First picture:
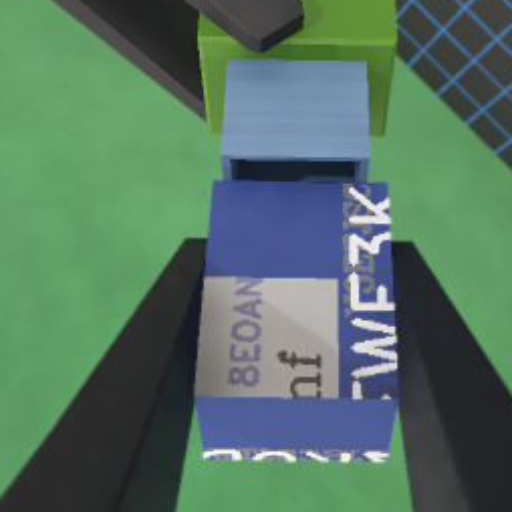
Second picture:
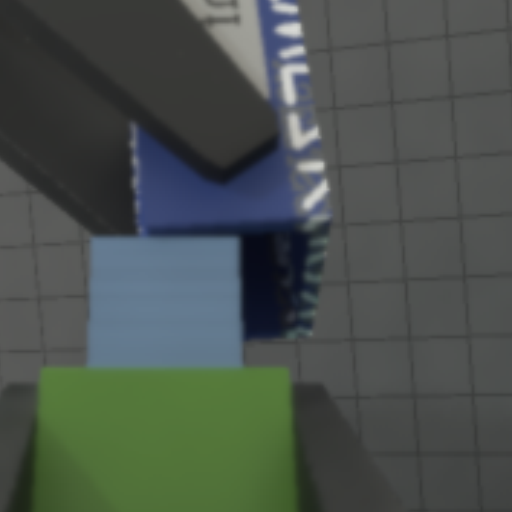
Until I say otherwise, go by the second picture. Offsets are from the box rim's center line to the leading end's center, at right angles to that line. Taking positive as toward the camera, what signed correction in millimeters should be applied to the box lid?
+0.9 mm

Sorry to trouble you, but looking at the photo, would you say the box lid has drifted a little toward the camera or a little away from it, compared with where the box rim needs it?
away

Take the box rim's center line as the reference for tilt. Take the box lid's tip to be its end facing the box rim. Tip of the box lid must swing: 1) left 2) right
1

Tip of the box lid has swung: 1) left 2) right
2

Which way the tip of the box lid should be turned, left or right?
It should be turned to the left.

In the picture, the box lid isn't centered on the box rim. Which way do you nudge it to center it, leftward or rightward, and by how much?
Leftward, 7.3 mm

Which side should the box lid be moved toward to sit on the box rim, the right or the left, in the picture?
left
